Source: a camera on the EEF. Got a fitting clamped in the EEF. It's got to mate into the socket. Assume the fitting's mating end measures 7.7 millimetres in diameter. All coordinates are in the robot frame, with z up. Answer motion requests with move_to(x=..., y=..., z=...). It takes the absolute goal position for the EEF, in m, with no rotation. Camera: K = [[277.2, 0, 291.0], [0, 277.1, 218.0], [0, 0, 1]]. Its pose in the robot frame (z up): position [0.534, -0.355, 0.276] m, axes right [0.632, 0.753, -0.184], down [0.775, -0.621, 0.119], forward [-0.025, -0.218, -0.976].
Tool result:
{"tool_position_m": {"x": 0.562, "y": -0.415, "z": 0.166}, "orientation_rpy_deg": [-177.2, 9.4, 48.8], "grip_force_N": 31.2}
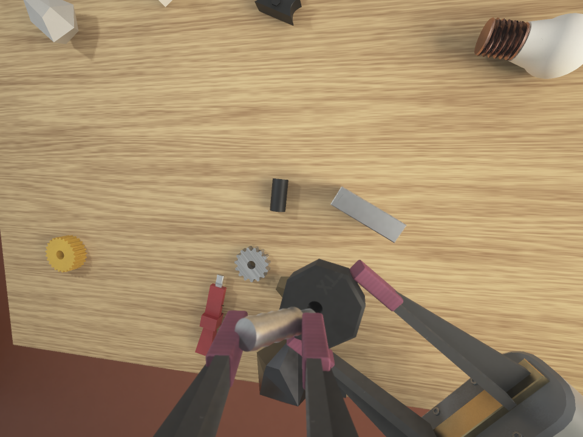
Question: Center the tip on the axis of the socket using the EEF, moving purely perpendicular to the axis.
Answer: move_to(x=0.562, y=-0.415, z=0.166)
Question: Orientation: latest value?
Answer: [-177.2, 9.4, 48.8]
